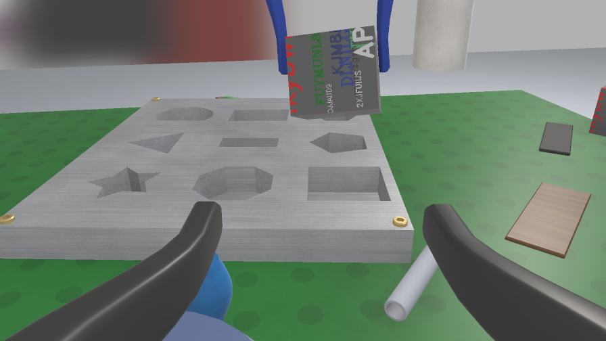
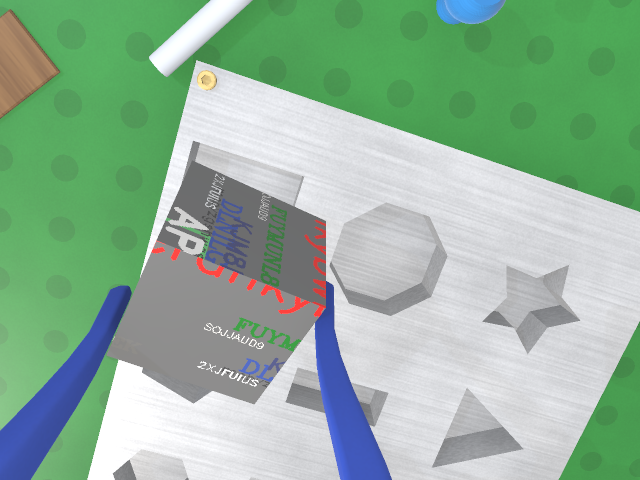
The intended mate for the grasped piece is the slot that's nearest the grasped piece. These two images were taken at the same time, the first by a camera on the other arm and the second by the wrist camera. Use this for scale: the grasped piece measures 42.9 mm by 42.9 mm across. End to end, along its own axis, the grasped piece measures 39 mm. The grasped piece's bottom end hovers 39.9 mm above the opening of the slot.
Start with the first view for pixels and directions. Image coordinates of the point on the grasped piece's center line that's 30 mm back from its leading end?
(335, 57)
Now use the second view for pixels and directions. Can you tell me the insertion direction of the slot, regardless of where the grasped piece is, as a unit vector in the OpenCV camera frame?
[-0.04, -0.25, 0.97]
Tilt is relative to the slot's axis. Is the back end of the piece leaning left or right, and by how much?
Left, 3°
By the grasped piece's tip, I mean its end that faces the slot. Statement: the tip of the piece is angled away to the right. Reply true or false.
true
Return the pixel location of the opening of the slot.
(233, 212)
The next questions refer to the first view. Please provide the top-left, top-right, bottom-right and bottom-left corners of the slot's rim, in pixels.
(308, 166), (379, 166), (391, 200), (307, 200)
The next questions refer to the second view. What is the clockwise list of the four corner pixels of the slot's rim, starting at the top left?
(193, 140), (304, 176), (270, 279), (164, 247)
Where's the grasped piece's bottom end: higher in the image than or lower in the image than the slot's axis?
lower
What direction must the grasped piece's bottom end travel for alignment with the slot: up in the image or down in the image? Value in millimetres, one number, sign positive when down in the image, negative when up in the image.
-1.7
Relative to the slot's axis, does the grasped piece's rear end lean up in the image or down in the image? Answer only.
down
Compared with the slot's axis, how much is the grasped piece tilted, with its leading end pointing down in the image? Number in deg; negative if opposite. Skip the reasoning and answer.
-21
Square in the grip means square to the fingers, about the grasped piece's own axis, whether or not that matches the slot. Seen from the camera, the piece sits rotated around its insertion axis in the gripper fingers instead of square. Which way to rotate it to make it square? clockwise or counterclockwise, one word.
counterclockwise
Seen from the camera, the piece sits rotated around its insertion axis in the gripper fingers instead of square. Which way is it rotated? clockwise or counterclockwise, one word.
clockwise
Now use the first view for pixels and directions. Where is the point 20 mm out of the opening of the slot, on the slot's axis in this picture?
(347, 149)
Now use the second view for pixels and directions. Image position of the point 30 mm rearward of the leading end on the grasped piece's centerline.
(217, 309)
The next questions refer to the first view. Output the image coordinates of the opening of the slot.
(346, 182)
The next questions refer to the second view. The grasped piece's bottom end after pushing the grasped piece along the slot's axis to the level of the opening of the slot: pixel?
(245, 216)
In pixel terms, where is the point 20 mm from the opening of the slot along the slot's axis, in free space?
(226, 224)
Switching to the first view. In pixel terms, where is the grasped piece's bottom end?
(339, 114)
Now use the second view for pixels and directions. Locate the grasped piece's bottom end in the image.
(233, 243)
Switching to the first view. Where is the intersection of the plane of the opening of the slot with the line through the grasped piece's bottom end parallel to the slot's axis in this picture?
(337, 182)
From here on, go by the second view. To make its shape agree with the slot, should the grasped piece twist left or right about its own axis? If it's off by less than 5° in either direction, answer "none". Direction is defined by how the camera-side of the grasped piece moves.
left
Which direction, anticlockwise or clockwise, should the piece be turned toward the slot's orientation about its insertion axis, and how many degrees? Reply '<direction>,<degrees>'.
anticlockwise,10
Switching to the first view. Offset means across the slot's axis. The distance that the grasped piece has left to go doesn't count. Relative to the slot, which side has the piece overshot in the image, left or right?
Left
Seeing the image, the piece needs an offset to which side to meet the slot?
The right
